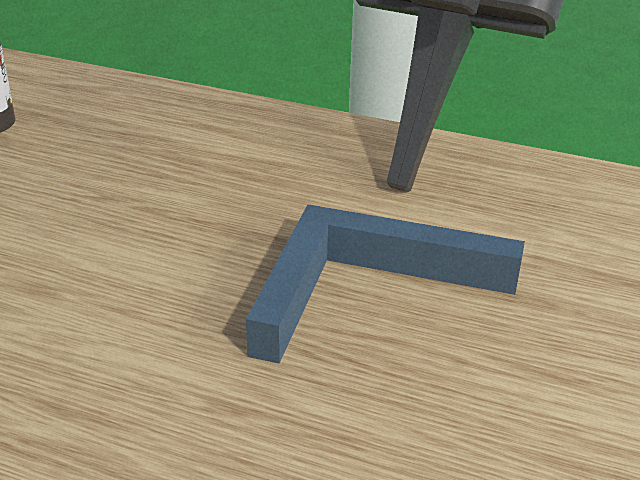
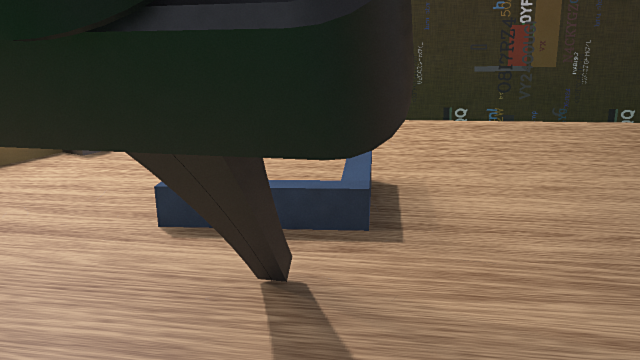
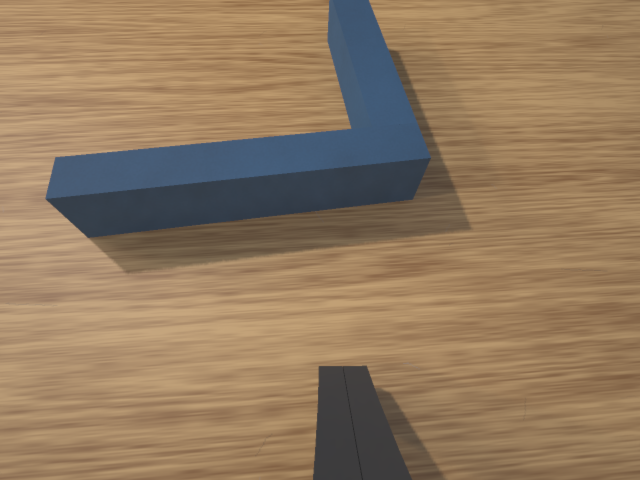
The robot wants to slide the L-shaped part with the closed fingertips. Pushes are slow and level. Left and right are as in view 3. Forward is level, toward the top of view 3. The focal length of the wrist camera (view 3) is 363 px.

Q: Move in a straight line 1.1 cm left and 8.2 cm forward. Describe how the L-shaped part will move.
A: It slides along with almost no turn.

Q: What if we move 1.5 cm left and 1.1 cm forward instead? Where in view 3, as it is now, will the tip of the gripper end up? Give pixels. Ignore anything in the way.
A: (291, 343)
